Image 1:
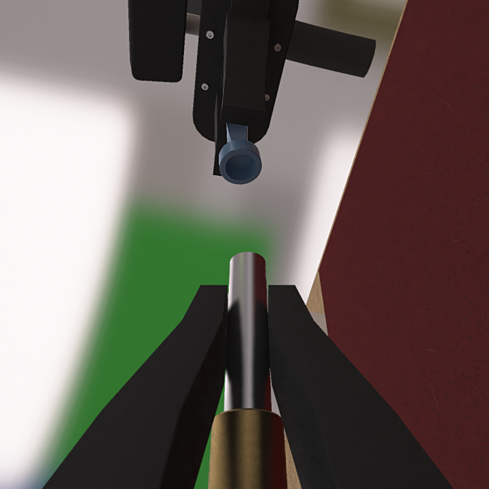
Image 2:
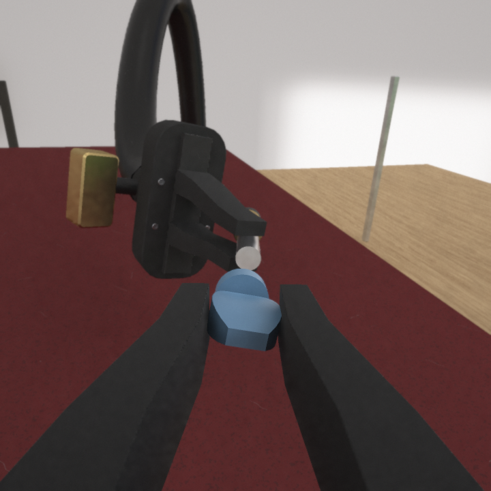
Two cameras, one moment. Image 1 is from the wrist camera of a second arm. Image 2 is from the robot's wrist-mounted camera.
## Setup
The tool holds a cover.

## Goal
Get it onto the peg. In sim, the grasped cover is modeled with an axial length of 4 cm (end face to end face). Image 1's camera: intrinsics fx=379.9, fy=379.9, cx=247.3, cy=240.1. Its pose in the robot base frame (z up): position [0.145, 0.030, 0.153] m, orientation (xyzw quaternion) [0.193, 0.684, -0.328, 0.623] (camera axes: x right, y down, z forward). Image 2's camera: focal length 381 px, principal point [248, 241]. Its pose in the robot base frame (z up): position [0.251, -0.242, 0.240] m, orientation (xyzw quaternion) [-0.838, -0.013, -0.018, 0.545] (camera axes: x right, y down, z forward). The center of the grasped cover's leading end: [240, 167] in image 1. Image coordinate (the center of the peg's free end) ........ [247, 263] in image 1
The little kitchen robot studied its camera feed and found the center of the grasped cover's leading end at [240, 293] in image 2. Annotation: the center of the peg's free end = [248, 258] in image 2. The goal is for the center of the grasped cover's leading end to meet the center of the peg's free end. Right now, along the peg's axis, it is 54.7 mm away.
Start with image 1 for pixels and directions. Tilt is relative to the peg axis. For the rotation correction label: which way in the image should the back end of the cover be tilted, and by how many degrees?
Right, 5°
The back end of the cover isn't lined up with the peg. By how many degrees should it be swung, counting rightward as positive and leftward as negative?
+5°
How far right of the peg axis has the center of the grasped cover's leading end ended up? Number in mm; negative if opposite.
-3
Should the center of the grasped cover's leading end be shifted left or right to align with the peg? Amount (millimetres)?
right, 3 mm
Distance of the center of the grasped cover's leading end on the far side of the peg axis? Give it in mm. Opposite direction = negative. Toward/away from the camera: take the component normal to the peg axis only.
-4
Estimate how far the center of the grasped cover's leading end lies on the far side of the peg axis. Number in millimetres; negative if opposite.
-4
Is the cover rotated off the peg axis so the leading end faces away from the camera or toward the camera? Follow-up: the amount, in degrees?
toward, 2°
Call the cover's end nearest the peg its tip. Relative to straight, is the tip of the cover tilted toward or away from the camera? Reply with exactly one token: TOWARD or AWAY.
TOWARD
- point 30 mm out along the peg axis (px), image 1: [247, 209]
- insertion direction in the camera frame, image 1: [0.00, 0.73, -0.68]
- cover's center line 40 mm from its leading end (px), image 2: [246, 339]
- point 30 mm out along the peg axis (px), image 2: [248, 279]
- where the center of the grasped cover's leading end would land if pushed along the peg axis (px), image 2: [242, 251]
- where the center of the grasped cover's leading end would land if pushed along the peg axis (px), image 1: [238, 257]
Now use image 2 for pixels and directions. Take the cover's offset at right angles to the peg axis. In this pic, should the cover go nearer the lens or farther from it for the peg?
Farther
